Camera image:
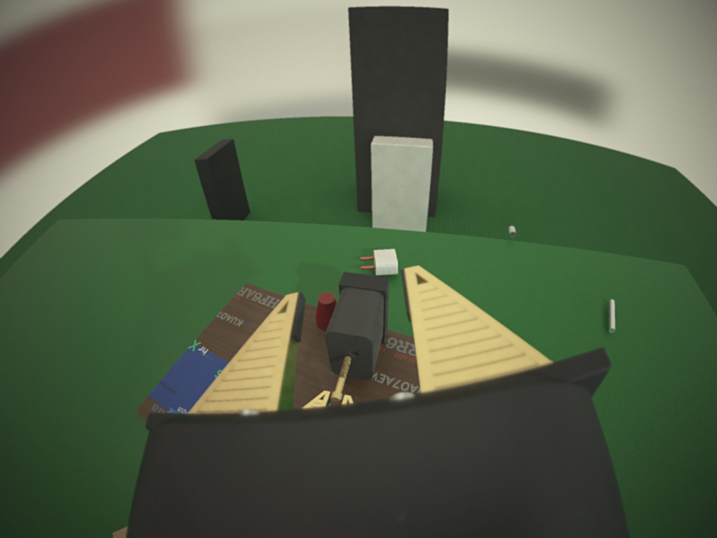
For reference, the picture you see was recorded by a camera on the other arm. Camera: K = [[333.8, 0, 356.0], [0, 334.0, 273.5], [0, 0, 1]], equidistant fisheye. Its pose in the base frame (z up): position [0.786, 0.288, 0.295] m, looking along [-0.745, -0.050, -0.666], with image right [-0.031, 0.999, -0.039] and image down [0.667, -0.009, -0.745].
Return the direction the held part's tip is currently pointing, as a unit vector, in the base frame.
[-0.98, 0.18, -0.03]
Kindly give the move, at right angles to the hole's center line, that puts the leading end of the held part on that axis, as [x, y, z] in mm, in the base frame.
[0.8, 4.0, -0.3]
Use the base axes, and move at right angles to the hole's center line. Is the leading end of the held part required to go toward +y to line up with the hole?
yes
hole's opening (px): x=354, y=354
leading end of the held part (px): x=347, y=358
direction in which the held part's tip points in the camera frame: [0.21, -0.63, 0.75]
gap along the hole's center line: 5.7 mm
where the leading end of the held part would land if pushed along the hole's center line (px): x=349, y=353
